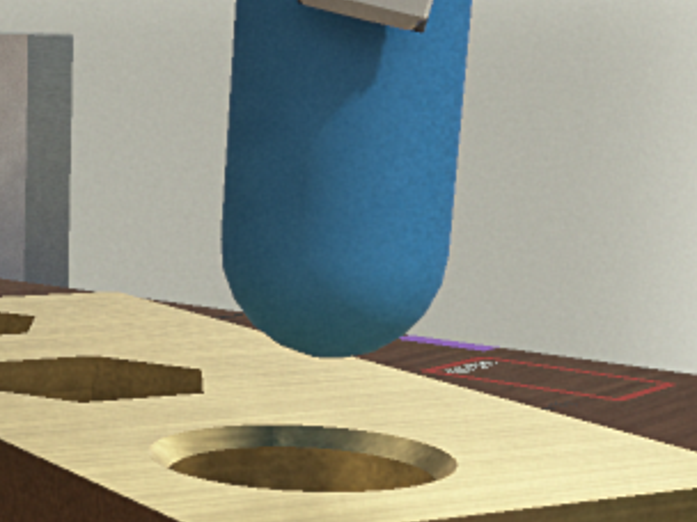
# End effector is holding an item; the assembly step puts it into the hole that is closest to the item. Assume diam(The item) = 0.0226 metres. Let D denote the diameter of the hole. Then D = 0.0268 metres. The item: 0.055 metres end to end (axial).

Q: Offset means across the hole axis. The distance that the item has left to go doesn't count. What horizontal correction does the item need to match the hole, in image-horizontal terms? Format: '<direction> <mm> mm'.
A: left 2 mm

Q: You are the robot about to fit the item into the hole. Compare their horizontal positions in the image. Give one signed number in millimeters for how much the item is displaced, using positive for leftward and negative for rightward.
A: -2 mm

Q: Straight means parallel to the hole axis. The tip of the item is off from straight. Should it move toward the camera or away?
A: toward

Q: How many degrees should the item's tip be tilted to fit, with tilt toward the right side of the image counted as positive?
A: 1.7°

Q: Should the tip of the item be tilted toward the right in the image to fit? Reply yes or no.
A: yes

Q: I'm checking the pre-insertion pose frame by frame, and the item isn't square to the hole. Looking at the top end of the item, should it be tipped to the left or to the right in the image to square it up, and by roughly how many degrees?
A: To the left, about 1.7°

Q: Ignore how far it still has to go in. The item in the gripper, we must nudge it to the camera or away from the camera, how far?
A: To the camera, 4 mm.

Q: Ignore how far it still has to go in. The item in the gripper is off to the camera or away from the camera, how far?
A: Away from the camera, 4 mm.
